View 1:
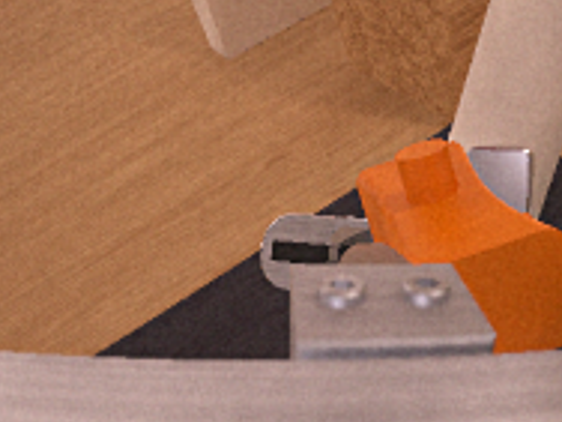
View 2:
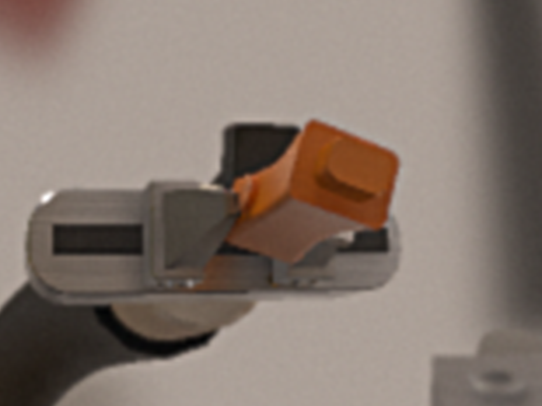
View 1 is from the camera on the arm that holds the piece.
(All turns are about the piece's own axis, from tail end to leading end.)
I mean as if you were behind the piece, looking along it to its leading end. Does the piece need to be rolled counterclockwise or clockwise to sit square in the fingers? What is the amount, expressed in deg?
19° clockwise
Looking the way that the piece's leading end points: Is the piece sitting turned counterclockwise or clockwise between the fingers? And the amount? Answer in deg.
19° counterclockwise
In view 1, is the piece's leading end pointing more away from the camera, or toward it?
Away
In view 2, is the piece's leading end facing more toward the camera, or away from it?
Toward
